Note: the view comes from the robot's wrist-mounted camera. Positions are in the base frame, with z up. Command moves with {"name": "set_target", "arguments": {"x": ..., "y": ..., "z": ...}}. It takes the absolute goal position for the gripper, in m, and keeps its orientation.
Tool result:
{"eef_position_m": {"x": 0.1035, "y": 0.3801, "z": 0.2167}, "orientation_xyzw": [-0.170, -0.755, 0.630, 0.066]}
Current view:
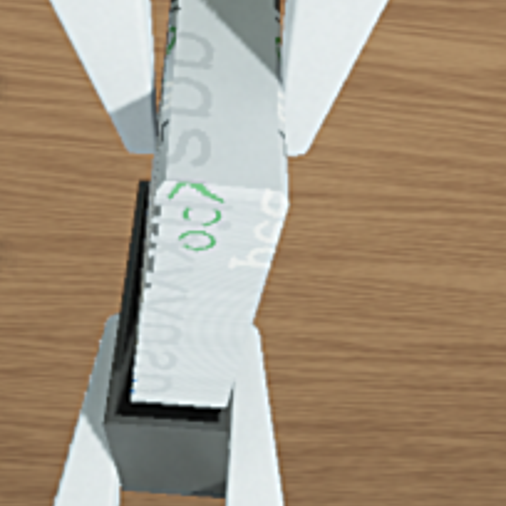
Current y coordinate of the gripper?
0.3801 m
